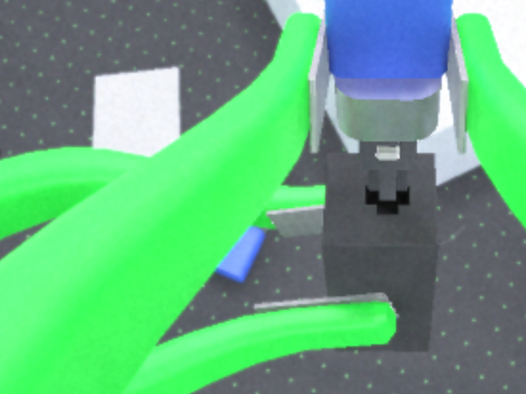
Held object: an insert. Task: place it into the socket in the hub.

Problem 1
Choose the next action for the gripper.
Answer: It's lined up and straight, so push it straight in.
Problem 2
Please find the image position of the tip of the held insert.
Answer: (387, 183)
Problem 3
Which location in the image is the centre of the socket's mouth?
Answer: (387, 194)
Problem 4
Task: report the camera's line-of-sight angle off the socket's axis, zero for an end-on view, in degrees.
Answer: 31
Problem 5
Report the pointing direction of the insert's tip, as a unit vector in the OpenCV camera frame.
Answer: [0.01, 0.66, 0.75]
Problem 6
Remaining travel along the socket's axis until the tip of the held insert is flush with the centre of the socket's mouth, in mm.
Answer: 3.6 mm
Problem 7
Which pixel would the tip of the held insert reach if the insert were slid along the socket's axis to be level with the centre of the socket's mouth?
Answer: (387, 194)
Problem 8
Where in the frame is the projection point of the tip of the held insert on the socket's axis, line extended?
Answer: (387, 183)
